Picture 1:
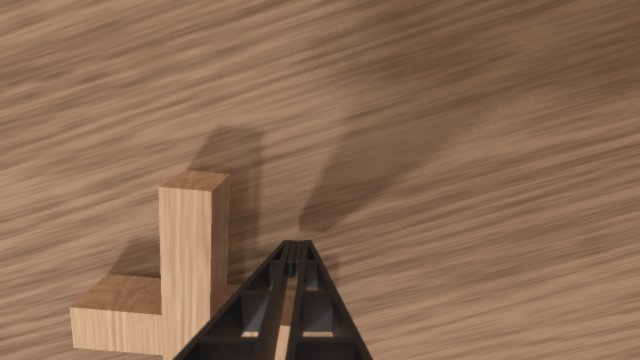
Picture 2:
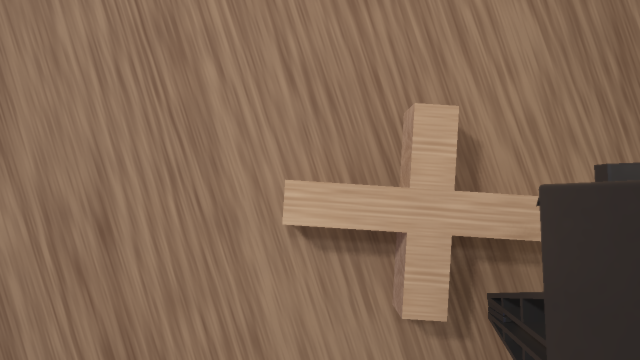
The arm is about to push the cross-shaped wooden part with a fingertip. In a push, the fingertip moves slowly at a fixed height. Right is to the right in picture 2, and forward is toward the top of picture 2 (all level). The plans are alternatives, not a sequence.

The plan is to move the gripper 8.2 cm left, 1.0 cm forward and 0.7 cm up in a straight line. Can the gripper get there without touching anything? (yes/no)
no

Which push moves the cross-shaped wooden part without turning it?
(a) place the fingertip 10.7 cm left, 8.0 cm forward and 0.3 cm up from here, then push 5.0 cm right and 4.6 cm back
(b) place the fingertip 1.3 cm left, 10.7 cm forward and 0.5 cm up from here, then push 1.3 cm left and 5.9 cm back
(b)

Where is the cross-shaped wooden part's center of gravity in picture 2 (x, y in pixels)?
(423, 210)
